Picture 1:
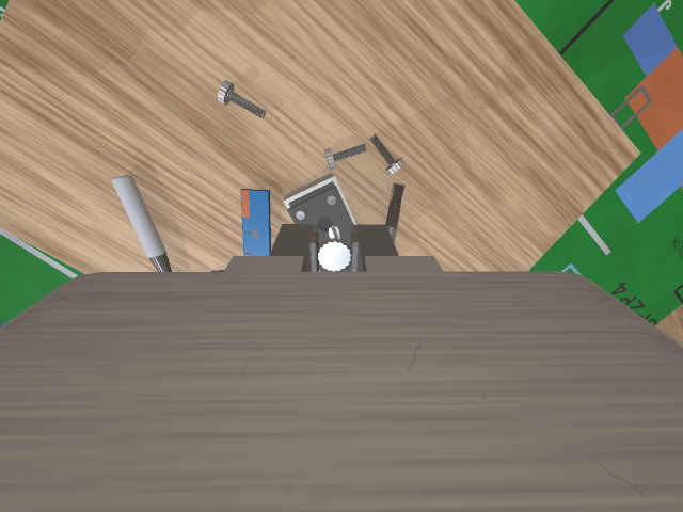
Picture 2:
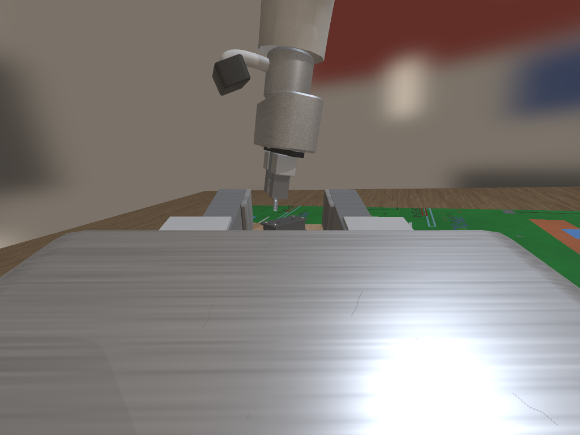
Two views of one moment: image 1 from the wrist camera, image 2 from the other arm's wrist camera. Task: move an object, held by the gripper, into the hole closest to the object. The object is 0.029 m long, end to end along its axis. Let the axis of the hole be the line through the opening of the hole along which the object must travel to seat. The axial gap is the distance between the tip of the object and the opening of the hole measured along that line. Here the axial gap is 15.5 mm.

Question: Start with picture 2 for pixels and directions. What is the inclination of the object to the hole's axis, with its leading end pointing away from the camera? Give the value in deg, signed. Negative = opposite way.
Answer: +4
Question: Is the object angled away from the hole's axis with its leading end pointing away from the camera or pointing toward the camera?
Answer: away
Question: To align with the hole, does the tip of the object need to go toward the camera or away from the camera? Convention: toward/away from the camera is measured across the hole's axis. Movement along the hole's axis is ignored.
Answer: toward
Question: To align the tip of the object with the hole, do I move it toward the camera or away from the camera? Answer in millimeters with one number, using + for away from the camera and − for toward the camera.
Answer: -2.7
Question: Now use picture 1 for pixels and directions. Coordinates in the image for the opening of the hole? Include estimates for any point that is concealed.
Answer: (326, 223)
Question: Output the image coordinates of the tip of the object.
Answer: (334, 231)
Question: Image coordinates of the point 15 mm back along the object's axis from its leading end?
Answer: (334, 243)
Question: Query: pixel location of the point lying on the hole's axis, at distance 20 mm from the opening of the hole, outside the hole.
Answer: (329, 234)
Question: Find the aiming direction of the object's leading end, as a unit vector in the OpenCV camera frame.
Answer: [-0.03, -0.46, 0.89]
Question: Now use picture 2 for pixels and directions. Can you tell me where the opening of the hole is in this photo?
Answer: (276, 222)
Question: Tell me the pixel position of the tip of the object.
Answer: (275, 210)
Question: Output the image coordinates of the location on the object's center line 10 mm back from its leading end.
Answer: (275, 203)
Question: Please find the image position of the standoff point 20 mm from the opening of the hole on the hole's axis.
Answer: (275, 207)
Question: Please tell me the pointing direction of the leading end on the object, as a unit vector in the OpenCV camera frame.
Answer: [-0.10, 0.96, 0.27]
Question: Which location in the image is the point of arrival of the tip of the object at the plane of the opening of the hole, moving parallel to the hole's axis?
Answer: (275, 221)
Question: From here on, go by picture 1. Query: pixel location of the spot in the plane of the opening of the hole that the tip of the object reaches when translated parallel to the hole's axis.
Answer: (331, 223)
